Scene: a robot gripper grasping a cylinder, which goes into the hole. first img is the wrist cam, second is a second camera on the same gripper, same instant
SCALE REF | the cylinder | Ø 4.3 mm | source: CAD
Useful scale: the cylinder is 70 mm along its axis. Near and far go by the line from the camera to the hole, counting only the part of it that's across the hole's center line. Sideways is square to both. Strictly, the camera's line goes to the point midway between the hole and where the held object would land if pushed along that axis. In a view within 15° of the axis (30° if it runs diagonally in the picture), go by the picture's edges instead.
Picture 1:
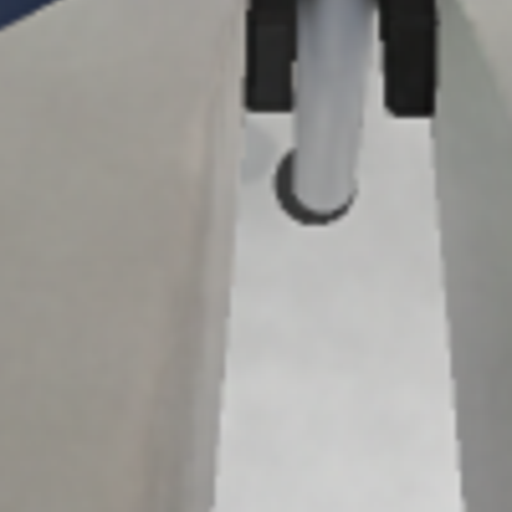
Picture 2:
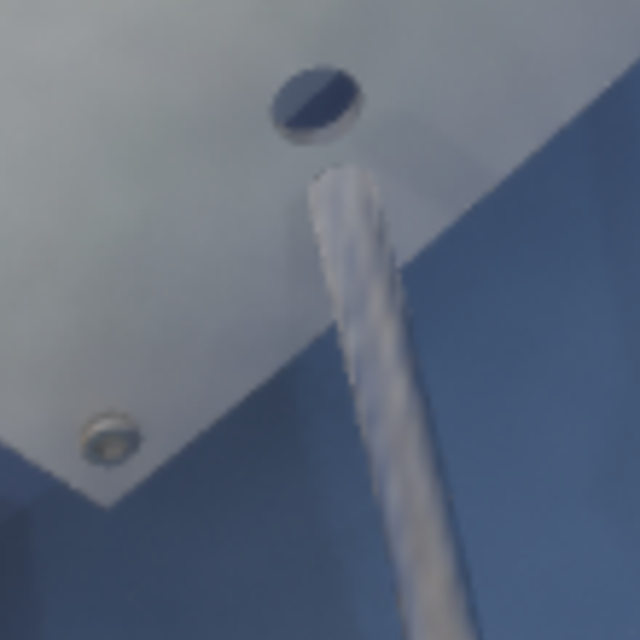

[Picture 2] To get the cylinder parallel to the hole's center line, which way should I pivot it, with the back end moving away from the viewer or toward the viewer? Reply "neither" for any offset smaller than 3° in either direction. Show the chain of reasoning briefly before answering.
If it were straight, the cylinder would be seen about 39° from end-on
It's seen about 56° from end-on
Its back end leans 56 - 39 = 17° away from the viewer, so its tip points toward the viewer
Answer: toward
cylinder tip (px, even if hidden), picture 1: [323, 183]
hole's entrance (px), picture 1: [315, 183]
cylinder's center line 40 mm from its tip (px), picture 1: [337, 6]
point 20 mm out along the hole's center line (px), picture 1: [336, 206]
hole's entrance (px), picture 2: [317, 107]
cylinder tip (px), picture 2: [339, 180]
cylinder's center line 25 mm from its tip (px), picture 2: [424, 546]
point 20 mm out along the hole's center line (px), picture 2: [390, 308]
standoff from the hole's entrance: 7.1 mm
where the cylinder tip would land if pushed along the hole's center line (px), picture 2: [314, 114]
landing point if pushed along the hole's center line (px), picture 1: [317, 176]
